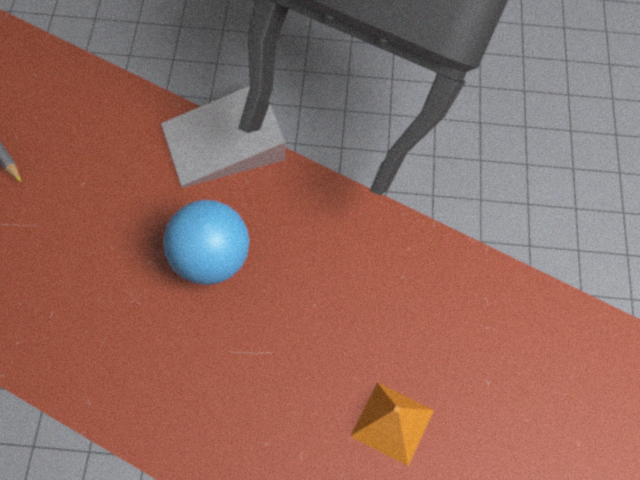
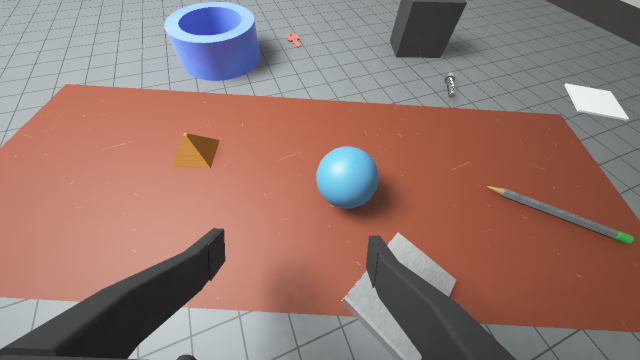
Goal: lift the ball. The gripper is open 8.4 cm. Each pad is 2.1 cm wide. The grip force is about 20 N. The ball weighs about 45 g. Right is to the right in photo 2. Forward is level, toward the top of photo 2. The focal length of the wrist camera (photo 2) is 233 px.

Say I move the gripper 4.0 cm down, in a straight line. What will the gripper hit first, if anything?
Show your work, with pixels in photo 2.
Path of the gripper's tip: (296, 248) to (298, 264)
Height above the table: 5.3 cm to 1.3 cm
After 3.0 cm, a finger hits the steel wedge at (362, 276).
Answer: The steel wedge

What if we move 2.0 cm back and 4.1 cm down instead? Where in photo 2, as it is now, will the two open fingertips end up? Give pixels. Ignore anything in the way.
(236, 291) and (358, 296)

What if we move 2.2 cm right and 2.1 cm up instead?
(255, 233) and (417, 240)
